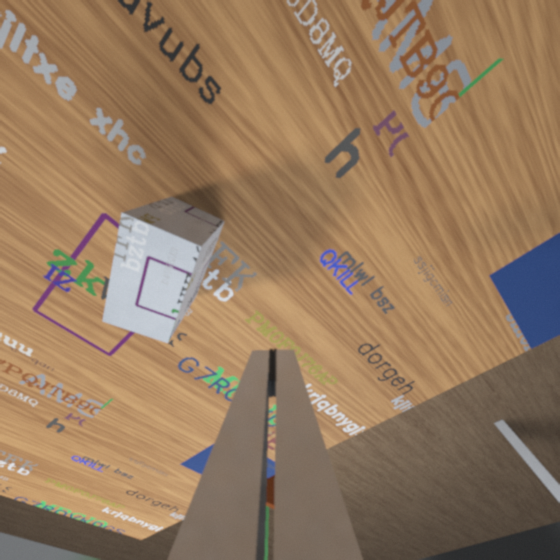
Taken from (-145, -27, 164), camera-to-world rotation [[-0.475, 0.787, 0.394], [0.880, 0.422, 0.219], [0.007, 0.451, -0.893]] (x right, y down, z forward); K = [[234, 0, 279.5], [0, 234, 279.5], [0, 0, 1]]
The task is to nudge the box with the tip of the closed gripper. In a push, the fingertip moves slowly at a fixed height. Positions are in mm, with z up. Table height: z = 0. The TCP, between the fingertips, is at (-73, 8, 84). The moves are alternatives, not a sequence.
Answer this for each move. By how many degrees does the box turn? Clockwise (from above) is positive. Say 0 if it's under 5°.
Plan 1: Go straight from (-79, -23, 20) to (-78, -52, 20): -31
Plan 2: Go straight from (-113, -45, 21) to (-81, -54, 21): 0
